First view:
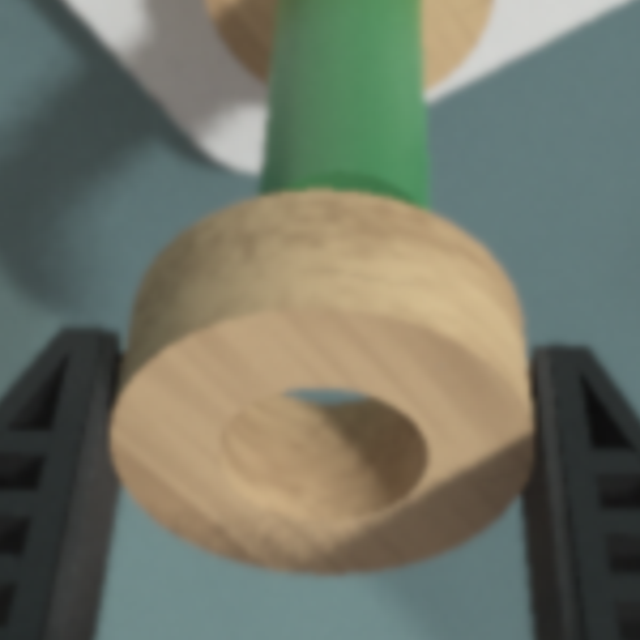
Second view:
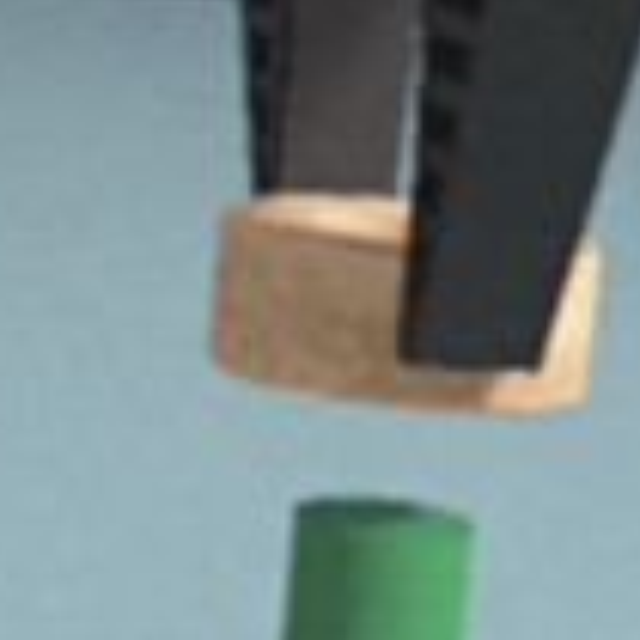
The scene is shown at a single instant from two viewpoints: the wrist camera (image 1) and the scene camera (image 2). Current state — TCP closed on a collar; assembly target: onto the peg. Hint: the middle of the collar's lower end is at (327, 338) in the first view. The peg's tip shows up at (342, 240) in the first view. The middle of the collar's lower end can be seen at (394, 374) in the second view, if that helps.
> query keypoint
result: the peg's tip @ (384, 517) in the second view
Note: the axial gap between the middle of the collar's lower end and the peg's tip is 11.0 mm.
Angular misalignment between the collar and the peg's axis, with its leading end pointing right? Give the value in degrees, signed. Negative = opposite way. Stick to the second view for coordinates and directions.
0
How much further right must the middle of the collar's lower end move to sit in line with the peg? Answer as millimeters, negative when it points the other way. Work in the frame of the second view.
0
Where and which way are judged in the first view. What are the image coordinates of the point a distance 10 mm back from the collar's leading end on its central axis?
(323, 441)
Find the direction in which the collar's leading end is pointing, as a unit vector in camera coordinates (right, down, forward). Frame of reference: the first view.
[0.00, -0.74, 0.67]
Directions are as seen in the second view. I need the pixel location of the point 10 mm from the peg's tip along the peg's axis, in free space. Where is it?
(397, 389)
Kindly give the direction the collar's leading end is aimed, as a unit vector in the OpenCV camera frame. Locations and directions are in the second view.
[-0.09, 0.99, 0.07]
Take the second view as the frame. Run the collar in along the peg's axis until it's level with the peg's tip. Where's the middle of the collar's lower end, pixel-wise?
(380, 514)
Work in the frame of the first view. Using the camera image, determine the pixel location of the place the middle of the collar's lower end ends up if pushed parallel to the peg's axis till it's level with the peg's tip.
(331, 240)
